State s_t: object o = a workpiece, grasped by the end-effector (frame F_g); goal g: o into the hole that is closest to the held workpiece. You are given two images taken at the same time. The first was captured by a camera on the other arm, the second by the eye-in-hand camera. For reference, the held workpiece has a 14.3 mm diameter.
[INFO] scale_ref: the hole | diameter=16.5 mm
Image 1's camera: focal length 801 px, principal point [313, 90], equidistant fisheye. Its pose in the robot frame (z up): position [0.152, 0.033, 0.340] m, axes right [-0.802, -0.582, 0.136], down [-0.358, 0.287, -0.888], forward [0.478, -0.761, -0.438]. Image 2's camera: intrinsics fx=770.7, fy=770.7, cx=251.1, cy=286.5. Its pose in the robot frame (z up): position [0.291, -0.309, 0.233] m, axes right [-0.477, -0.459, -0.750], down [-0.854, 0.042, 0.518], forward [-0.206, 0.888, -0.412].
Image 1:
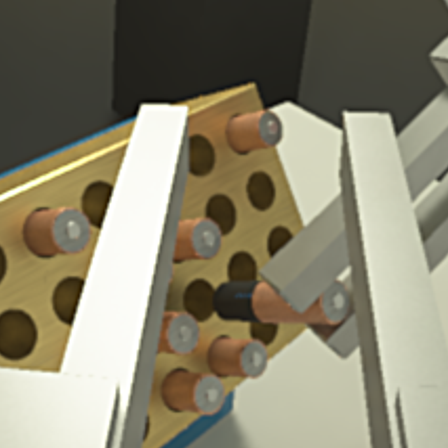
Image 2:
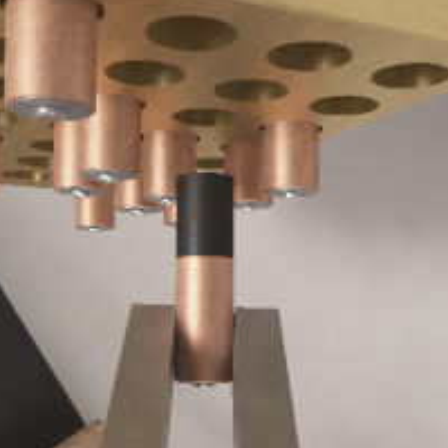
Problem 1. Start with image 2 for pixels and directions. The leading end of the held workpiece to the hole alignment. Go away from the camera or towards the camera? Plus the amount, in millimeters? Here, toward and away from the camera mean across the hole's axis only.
0 mm
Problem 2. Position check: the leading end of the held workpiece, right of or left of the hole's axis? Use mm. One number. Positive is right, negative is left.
0
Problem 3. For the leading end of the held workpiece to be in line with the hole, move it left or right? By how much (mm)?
0 mm
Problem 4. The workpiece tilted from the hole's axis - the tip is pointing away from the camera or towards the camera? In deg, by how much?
0°
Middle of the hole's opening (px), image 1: [200, 300]
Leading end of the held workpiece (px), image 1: [226, 301]
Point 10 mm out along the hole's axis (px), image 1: [218, 300]
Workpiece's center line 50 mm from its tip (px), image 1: [336, 301]
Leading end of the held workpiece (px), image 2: [205, 177]
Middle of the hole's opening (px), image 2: [205, 117]
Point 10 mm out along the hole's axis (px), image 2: [205, 157]
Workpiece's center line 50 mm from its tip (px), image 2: [204, 381]
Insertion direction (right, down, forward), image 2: [0.01, -1.00, 0.05]
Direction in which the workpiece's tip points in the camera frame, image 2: [0.00, -1.00, 0.05]
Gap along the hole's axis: 15 mm
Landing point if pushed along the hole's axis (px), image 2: [205, 117]
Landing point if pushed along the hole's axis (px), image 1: [199, 301]
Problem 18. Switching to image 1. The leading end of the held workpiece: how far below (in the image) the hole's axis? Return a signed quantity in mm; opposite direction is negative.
0
